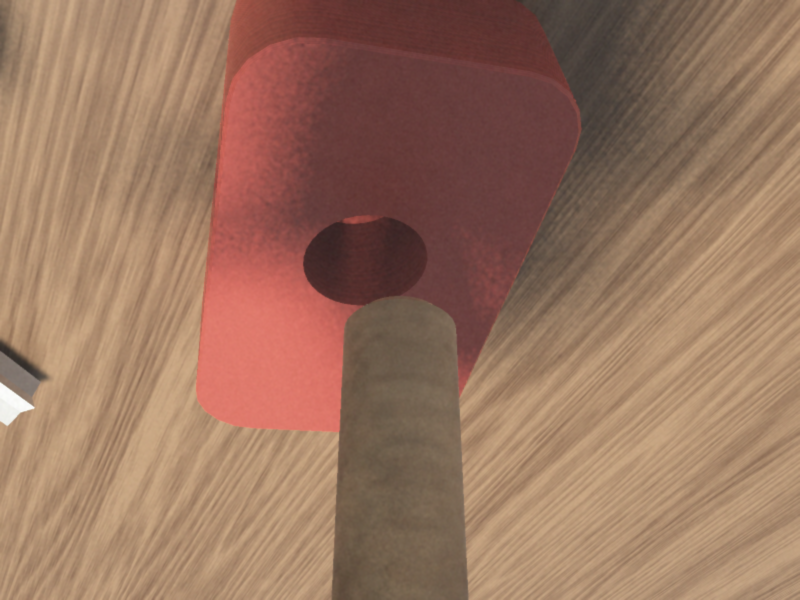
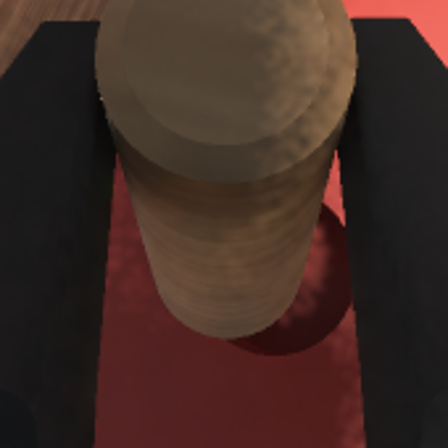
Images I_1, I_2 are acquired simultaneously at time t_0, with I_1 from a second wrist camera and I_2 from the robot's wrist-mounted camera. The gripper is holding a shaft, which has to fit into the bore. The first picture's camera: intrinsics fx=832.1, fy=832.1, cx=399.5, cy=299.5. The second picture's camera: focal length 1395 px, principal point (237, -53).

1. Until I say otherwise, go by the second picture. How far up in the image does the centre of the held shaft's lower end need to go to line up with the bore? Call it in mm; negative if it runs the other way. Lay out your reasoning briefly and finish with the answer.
Tip at (228, 263), bore at (273, 269)
Gap along the axis ≈ 13.5 mm
Pushed straight in, it lands at (239, 268)
Its miss has a component of 1.3 px up in the image
Scale that way ≈ 8.12 px/mm
Offset = 1.3 / 8.12 = 0.2 mm
Answer: -0.2
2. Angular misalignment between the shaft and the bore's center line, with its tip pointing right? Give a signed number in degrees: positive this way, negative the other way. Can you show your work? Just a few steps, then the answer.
Tip at (228, 263)
50 mm back along its center line: (226, 155)
If it were straight, that would be at (162, 238)
The difference has a component of 63.0 px right
At about 11.87 px/mm, that's 63.0 / 11.87 = 5.3 mm
Its back end leans asin(5.3 / 50) = 6° that way, so its tip points left
Answer: -6
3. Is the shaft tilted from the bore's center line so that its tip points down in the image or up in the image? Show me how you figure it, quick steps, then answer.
Tip at (228, 263)
50 mm back along its center line: (226, 155)
If it were straight, that would be at (162, 238)
The difference has a component of 83.2 px up in the image
At about 12.11 px/mm, that's 83.2 / 12.11 = 6.9 mm
Its back end leans asin(6.9 / 50) = 8° that way, so its tip points down in the image
Answer: Down
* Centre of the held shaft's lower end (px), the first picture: (400, 321)
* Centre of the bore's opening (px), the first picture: (365, 262)
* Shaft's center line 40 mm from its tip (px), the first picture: (400, 576)
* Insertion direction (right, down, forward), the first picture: [-0.11, -0.72, 0.68]
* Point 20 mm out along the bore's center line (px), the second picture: (259, 262)
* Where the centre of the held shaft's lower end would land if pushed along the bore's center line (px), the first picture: (391, 261)
